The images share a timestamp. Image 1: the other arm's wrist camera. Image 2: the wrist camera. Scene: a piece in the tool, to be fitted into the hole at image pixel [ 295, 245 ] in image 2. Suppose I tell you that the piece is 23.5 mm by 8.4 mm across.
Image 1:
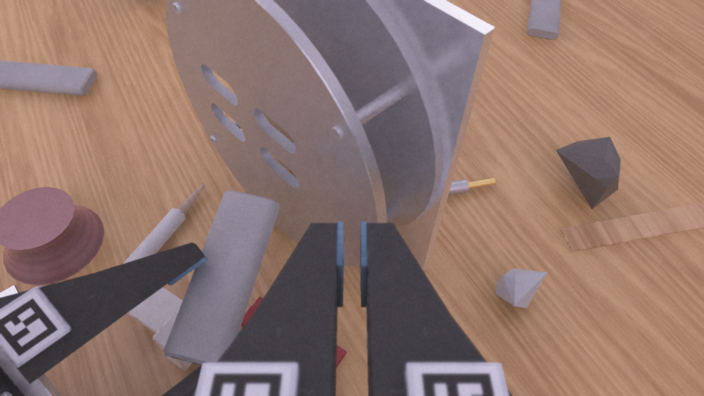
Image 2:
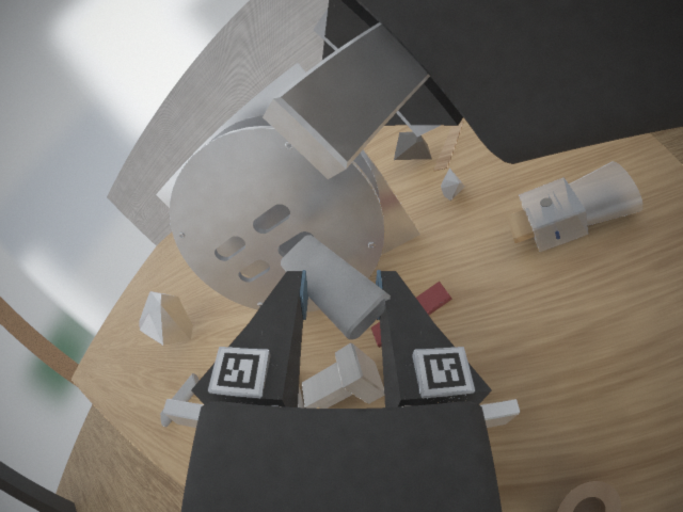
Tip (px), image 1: x=252, y=197
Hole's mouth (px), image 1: x=279, y=167
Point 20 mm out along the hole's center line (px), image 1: x=242, y=192
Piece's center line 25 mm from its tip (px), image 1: x=232, y=254
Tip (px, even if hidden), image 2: x=296, y=251
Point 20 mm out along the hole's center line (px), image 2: x=291, y=266
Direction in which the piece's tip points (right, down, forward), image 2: [-0.53, -0.40, 0.74]
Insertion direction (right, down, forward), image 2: [0.01, -0.62, 0.79]
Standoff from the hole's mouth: 21.2 mm
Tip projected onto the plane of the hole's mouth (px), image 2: x=301, y=229
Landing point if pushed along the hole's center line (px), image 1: x=293, y=170

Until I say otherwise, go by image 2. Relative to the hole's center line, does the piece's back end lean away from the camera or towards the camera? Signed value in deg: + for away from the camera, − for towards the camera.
-19

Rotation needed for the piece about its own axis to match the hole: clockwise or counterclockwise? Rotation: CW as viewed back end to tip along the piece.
Counterclockwise

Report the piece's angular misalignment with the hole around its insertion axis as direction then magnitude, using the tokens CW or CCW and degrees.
CW 5

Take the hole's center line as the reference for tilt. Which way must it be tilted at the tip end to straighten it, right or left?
right

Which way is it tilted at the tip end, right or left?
left

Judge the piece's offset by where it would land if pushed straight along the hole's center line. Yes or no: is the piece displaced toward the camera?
Yes

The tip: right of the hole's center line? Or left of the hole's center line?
Right

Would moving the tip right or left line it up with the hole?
Left

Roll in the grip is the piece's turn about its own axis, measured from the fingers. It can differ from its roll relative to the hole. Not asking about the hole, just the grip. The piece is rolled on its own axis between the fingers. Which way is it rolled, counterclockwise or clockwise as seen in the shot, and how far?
Counterclockwise, 33°

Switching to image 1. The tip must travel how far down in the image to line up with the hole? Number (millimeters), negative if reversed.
-4.4

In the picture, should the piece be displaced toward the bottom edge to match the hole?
No
